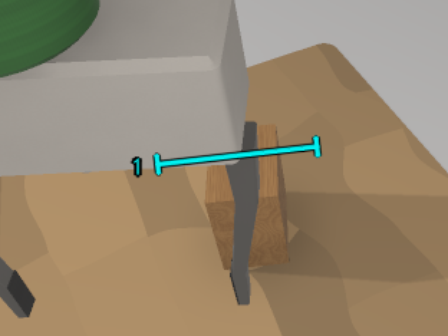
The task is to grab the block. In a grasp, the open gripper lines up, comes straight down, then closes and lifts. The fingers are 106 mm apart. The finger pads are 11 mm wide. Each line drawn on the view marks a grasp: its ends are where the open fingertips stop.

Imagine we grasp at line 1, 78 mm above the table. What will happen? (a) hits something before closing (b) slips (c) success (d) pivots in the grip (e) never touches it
e
